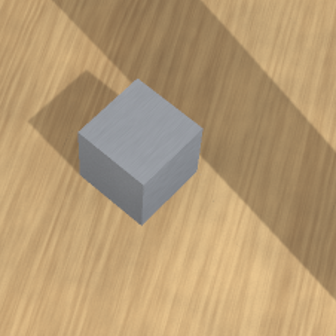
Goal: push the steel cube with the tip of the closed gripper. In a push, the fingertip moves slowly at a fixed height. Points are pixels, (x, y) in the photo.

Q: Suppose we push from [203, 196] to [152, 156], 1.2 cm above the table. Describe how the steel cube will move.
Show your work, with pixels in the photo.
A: In the photo, it goes mostly left.
The center of mass is at [139, 152]. Projected to the push's height, it's at [139, 163].
The push's line passes above the center of mass.
Pushing left, above the center of mass, turns it counterclockwise.
Answer: It slides, and turns counterclockwise by about 20° (seen from above).
